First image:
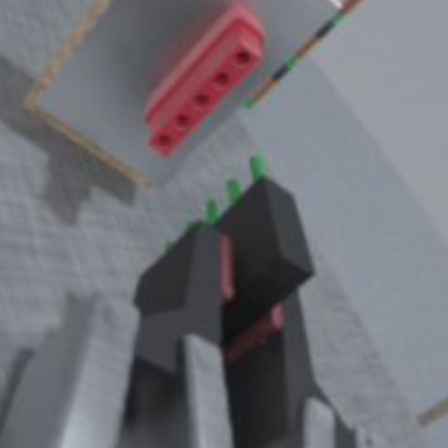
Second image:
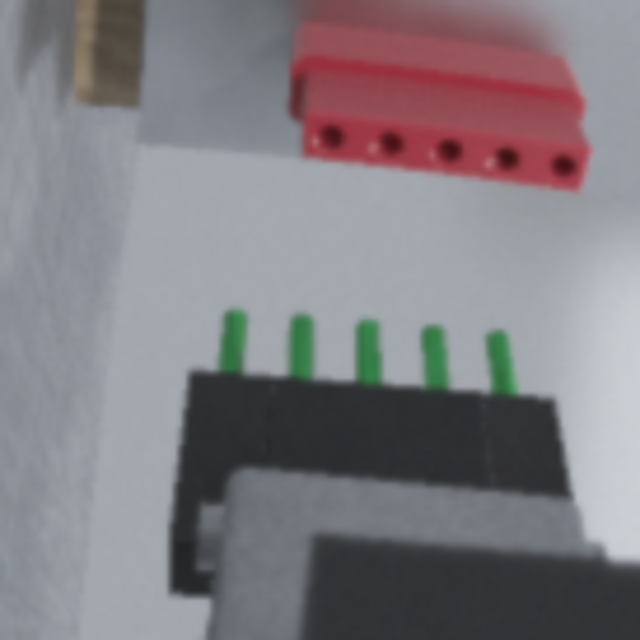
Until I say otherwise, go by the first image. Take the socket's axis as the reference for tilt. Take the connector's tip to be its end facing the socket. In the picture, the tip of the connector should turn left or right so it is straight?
right
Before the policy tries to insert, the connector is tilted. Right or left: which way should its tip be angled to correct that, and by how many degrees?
Right, 3 degrees
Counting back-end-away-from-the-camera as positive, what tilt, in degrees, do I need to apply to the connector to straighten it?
-3 degrees
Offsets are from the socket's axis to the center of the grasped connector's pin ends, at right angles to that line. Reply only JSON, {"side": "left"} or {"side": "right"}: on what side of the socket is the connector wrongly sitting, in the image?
{"side": "right"}
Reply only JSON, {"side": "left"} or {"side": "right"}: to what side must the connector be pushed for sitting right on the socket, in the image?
{"side": "left"}
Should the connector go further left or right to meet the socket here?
left
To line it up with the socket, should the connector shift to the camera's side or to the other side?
the camera's side
